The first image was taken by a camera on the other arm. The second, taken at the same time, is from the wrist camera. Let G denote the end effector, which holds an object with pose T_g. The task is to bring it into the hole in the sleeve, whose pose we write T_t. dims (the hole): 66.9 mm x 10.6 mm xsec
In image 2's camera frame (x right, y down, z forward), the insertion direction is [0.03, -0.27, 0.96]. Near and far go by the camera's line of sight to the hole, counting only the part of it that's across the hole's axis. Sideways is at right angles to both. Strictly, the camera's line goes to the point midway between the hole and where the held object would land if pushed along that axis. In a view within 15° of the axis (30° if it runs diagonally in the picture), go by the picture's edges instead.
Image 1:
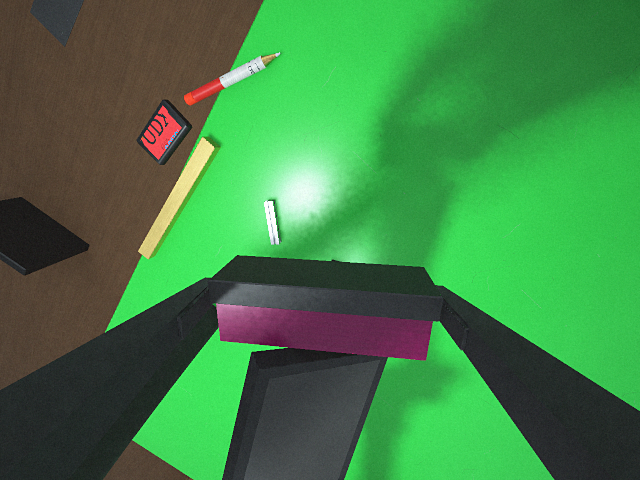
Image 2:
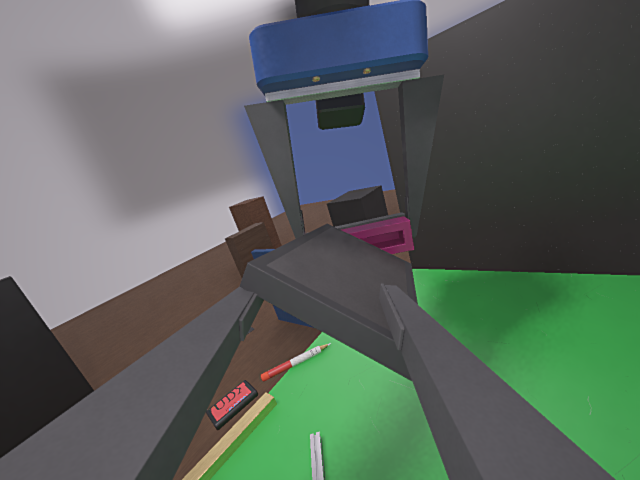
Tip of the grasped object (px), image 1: [329, 350]
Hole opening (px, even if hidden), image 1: [322, 332]
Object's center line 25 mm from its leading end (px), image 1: [314, 397]
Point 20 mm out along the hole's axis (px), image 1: [321, 370]
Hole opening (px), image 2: [359, 246]
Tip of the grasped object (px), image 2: [365, 248]
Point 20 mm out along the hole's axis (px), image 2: [362, 254]
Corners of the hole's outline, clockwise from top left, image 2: [315, 248], [402, 230], [404, 243], [318, 261]
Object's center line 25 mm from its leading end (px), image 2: [360, 257]
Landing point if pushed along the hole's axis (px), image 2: [363, 245]
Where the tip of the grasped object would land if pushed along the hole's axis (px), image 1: [329, 333]

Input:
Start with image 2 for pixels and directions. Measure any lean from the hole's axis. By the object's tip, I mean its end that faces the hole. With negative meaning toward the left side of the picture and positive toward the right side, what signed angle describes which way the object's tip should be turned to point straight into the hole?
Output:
-11°

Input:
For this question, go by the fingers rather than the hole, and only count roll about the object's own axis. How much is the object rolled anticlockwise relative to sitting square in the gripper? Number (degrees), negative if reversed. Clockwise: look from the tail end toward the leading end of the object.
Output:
-21

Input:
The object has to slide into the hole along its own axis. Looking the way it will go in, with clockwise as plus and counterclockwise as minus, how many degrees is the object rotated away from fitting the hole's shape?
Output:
+35°

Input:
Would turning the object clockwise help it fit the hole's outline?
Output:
No.

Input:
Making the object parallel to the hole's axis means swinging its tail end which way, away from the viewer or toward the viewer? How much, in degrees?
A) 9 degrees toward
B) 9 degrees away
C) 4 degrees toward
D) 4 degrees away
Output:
B

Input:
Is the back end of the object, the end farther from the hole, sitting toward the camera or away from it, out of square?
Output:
Toward the camera
